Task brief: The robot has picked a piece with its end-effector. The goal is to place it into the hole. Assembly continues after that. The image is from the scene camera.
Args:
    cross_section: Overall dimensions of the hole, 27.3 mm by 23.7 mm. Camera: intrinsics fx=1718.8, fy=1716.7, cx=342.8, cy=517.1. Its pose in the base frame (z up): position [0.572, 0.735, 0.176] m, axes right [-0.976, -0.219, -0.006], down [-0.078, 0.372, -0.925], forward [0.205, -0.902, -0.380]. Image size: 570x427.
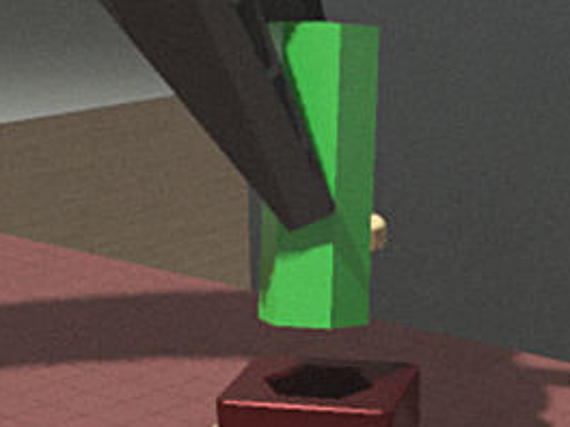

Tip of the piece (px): (313, 320)
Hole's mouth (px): (320, 381)
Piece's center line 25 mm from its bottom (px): (316, 215)
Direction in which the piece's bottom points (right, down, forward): [-0.04, 0.97, 0.24]
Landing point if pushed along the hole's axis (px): (313, 380)
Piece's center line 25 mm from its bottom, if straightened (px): (311, 217)

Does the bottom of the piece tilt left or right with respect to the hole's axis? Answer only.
Left

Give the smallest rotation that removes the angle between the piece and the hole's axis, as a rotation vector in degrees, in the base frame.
[-9, 0, 0]

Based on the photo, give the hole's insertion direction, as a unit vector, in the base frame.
[0.00, 0.00, -1.00]

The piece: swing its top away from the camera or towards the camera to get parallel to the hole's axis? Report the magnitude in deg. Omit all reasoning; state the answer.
9 degrees towards

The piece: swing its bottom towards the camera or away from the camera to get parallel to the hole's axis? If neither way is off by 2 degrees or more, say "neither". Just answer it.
Away
